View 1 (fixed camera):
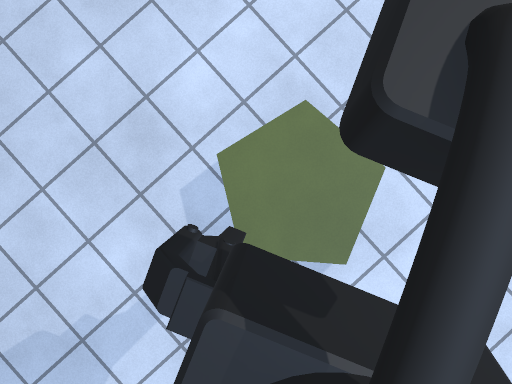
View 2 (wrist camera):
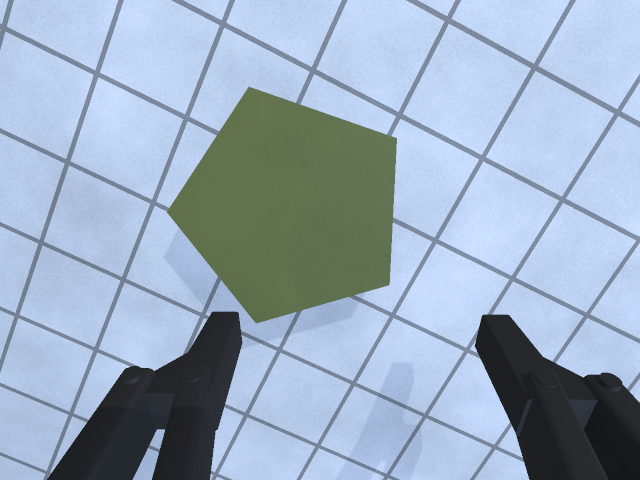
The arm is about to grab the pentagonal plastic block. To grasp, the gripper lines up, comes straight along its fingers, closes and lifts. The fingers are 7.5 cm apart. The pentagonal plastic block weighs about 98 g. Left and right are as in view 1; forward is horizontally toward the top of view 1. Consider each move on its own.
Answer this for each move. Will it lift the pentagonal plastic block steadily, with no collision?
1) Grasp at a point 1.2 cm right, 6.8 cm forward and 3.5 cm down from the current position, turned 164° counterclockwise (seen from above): Yes.
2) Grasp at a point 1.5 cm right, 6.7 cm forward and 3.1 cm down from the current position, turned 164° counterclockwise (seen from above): Yes.
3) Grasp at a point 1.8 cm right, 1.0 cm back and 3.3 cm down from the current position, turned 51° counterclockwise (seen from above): No.
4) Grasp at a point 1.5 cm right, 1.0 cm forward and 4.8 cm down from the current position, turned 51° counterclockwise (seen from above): No.
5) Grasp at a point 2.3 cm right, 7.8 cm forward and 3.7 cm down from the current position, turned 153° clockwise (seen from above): No.
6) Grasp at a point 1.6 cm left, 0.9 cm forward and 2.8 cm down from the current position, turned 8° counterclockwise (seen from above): Yes.
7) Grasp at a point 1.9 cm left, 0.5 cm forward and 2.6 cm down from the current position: No.
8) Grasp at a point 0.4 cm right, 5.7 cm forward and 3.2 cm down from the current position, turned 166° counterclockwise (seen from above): Yes.
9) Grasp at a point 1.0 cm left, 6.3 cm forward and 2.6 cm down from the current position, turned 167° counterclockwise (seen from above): No.
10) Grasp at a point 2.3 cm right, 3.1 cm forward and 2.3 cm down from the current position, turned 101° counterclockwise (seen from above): Yes.
